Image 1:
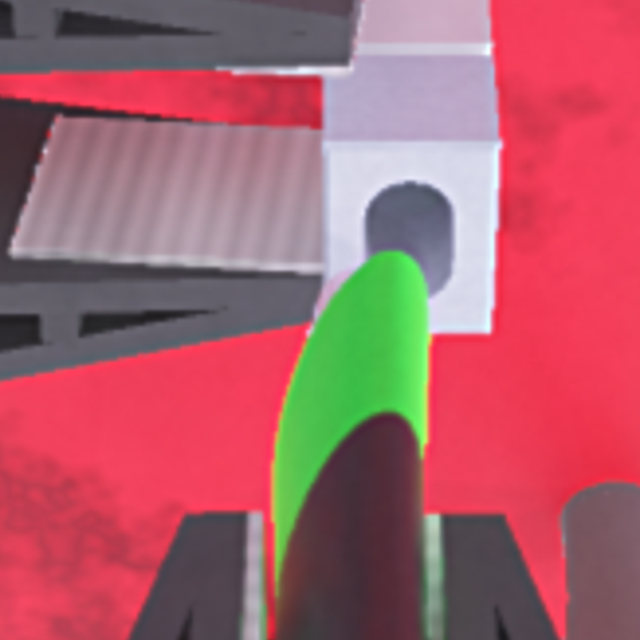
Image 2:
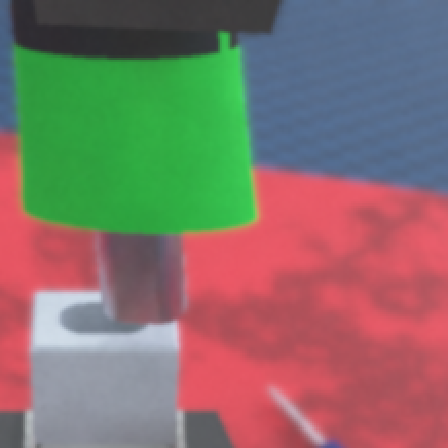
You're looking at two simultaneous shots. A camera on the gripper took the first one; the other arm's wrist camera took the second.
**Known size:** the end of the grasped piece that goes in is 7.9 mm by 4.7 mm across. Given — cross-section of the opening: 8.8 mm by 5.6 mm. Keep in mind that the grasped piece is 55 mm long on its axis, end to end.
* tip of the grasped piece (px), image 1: (350, 321)
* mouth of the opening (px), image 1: (409, 243)
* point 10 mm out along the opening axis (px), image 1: (411, 336)
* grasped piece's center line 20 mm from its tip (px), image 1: (348, 502)
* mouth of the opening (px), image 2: (104, 318)
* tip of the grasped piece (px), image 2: (144, 309)
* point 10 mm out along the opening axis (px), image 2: (104, 223)
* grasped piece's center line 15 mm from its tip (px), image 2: (133, 158)
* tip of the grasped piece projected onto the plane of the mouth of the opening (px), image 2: (143, 338)
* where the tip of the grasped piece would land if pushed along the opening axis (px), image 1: (350, 293)
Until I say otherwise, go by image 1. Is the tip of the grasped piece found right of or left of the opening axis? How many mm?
3.6 mm left
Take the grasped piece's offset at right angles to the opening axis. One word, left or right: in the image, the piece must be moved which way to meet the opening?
right
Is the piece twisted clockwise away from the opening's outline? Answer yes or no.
Yes
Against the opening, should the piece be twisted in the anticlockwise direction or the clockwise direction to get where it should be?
anticlockwise
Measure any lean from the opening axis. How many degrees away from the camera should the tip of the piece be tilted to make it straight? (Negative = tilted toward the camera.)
-5°
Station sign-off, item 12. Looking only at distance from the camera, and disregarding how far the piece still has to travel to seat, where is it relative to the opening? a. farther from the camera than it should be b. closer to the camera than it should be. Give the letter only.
a
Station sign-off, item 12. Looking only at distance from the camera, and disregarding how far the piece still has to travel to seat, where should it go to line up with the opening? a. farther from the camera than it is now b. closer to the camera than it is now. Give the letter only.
b
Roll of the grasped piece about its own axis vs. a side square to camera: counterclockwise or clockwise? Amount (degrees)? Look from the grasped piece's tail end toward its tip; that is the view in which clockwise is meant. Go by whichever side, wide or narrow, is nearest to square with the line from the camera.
14 degrees clockwise
